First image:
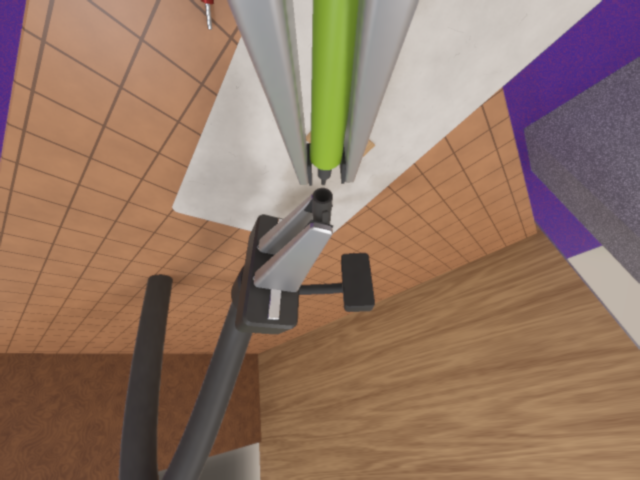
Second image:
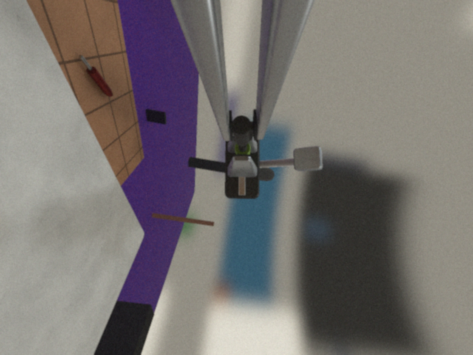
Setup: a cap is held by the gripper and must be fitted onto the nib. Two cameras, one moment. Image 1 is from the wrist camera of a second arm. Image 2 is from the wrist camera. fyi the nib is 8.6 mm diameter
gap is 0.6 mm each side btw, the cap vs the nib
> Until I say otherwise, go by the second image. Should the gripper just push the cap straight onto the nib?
Yes. It's lined up and straight, so guide it straight on.
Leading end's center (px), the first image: (322, 195)
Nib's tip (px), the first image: (323, 183)
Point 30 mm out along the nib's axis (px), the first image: (320, 212)
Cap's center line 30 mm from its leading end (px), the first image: (321, 220)
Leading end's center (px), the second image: (242, 138)
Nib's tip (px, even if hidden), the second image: (242, 142)
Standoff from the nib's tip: 11.6 mm
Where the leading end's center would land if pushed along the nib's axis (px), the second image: (242, 142)
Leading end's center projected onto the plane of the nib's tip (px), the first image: (323, 183)
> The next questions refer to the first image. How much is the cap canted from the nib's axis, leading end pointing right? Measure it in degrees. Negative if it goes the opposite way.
-2
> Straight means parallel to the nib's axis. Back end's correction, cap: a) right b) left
b
